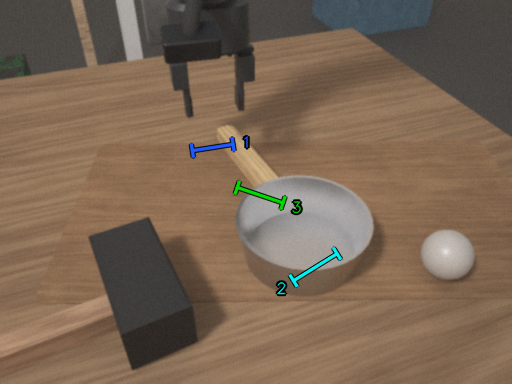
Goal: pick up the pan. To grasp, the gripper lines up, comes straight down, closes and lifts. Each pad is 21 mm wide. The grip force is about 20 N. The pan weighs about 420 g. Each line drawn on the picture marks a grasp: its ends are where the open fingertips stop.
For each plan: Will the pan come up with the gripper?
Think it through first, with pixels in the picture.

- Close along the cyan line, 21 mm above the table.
Open fingertips: (293, 280) and (337, 253)
Way in: a finger hits the pan at (300, 269).
Answer: No
